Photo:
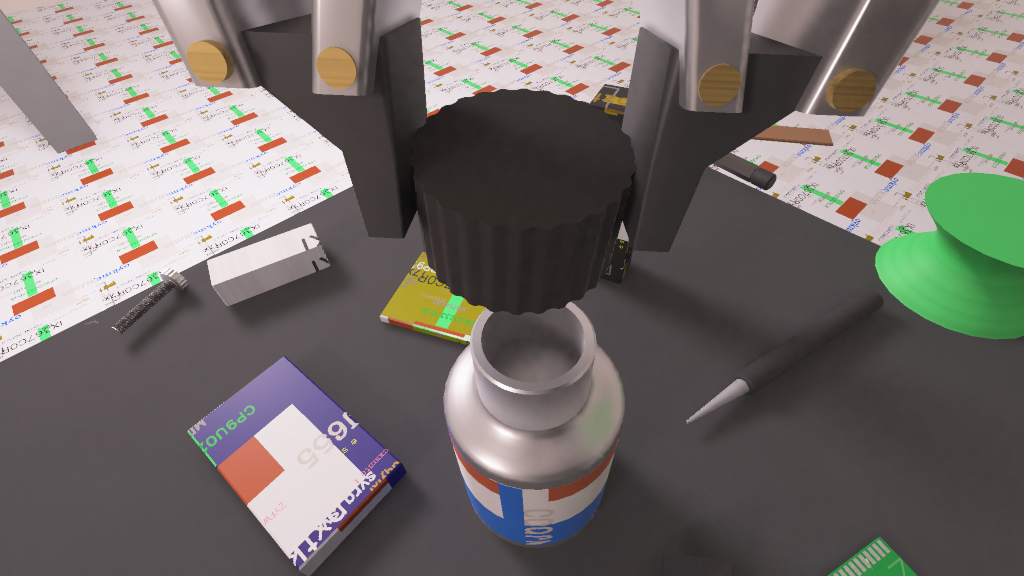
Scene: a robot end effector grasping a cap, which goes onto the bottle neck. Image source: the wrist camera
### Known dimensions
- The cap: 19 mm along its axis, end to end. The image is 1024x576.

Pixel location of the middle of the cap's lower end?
[518, 237]

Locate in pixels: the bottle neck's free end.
[532, 336]

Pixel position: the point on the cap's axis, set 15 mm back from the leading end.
[521, 172]

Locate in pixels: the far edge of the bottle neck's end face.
[531, 291]

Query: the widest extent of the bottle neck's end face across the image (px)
122 px

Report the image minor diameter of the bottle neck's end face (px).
99 px

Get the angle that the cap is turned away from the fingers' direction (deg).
18°

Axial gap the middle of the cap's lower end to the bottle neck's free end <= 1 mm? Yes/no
no

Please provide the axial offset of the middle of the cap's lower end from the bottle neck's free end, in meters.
0.0254 m

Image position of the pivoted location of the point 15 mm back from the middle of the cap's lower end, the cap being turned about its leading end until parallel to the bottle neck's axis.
[515, 168]

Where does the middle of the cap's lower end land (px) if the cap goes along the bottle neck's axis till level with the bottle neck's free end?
[521, 322]

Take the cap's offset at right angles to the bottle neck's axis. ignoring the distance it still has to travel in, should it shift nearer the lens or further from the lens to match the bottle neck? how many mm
nearer the lens, 4.0 mm

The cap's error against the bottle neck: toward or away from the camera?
Away

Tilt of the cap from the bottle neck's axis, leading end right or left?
left

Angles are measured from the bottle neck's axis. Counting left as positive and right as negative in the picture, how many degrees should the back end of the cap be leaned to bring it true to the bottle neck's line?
4°

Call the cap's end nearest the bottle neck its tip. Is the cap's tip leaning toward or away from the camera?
It's leaning away from the camera.

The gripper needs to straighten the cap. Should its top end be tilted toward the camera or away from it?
away
